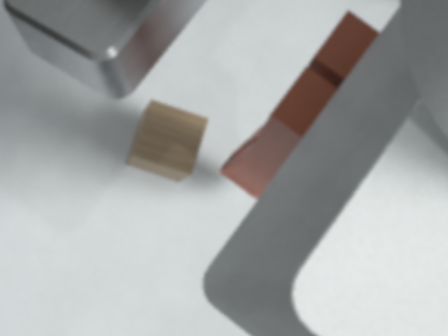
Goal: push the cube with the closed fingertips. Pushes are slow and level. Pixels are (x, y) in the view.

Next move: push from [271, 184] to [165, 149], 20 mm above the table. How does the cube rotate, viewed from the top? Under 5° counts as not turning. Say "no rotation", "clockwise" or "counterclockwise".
clockwise

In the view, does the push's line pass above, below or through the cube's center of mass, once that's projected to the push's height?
Below it

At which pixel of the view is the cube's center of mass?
[165, 142]

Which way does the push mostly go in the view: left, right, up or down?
left
